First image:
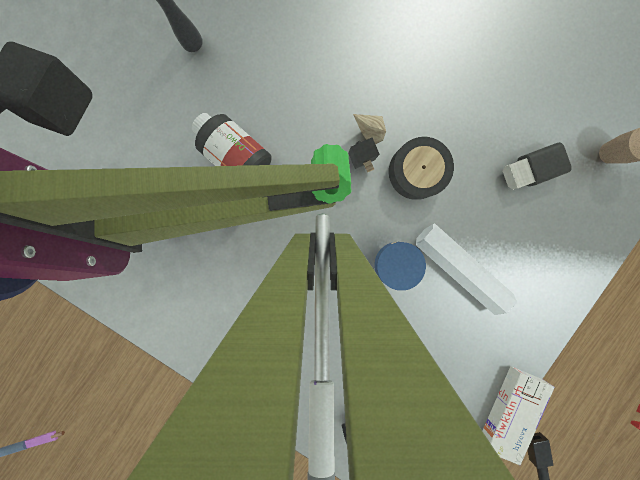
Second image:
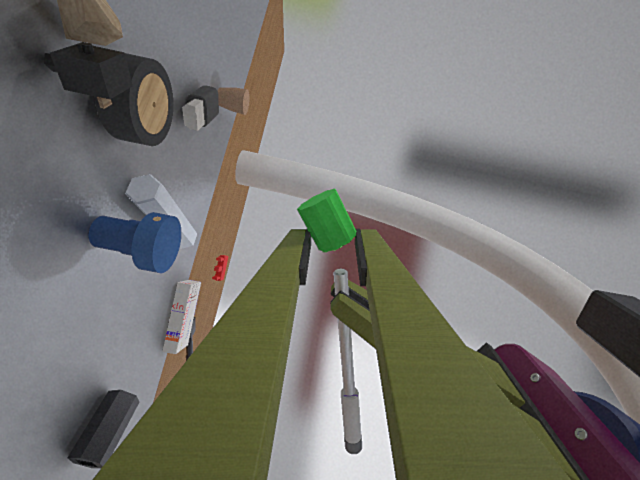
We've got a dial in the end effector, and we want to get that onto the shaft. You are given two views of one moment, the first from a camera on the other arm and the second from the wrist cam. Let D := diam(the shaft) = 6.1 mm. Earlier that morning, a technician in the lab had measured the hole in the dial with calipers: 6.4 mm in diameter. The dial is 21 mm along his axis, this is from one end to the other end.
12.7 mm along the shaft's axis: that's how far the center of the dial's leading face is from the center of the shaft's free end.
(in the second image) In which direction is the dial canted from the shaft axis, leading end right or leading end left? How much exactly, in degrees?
Right, 21 degrees
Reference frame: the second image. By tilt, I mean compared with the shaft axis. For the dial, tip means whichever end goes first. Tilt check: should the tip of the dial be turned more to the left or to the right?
left
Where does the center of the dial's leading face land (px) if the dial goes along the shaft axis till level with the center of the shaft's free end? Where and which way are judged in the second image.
(340, 267)
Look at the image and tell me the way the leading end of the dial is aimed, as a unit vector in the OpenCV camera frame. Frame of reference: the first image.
[0.02, 0.80, -0.59]
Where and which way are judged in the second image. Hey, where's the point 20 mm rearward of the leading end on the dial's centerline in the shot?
(317, 201)
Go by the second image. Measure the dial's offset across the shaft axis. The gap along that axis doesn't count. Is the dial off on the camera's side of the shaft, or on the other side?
the other side
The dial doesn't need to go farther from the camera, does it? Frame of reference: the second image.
No, it doesn't.
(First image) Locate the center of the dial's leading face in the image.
(331, 189)
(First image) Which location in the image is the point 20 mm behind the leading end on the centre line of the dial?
(329, 161)
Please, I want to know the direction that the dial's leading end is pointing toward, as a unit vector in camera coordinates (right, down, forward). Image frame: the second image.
[0.45, 0.84, 0.30]
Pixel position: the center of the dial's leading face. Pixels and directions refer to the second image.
(338, 241)
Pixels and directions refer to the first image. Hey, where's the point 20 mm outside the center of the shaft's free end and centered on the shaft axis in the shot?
(322, 174)
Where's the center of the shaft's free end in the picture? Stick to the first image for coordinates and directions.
(322, 215)
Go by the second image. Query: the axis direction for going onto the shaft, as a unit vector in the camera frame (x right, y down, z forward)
[0.09, 0.94, 0.32]
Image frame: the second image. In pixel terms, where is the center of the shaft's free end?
(340, 271)
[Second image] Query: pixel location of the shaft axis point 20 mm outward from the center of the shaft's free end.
(337, 228)
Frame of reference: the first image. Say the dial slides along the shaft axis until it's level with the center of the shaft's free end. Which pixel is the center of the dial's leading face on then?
(331, 215)
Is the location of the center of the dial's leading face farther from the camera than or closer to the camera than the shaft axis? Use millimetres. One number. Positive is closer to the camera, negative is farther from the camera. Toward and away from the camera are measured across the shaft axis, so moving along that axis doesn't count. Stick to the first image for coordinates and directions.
-0.1
